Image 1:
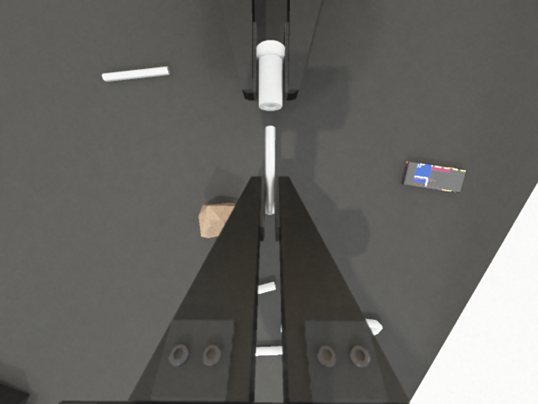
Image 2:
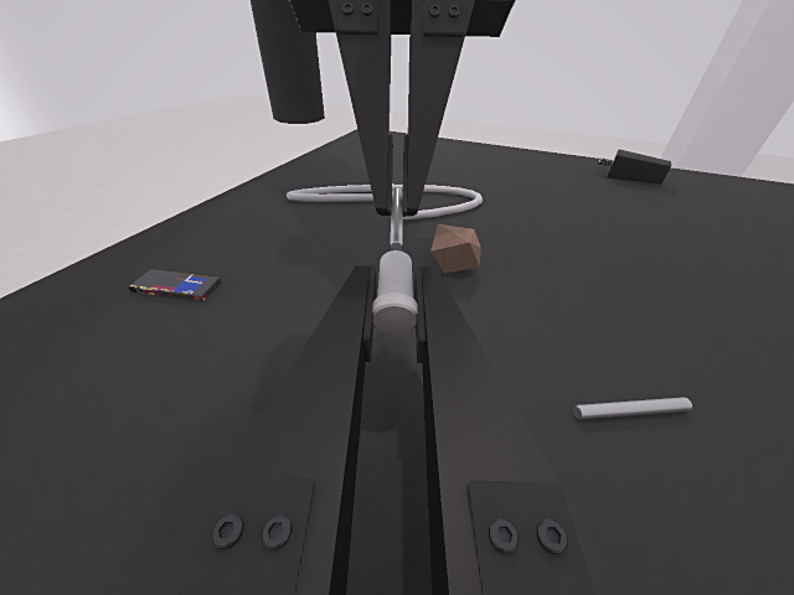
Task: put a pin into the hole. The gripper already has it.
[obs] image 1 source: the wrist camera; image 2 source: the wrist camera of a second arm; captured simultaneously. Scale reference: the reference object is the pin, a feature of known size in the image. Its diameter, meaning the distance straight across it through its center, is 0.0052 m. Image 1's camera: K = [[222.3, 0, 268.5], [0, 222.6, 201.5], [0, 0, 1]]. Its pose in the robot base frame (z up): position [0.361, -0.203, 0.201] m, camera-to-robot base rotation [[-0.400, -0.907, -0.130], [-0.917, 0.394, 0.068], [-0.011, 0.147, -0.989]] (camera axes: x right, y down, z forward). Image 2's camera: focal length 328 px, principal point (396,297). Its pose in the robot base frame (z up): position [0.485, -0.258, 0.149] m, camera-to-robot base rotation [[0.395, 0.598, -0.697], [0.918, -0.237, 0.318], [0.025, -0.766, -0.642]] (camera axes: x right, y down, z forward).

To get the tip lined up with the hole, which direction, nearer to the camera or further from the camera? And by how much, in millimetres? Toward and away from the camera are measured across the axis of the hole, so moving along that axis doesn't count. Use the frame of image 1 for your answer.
0.0 mm
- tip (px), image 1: (270,127)
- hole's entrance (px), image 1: (270,106)
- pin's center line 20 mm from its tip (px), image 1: (270,165)
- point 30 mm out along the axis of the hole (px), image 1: (270,164)
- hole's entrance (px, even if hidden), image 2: (395,263)
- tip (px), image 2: (396,247)
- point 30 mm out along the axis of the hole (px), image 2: (396,221)
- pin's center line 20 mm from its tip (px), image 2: (396,220)
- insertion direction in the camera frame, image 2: [-0.01, 0.70, -0.71]
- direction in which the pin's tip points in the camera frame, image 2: [-0.01, 0.70, -0.71]
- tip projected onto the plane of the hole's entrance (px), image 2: (395,263)
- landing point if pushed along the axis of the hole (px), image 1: (270,106)
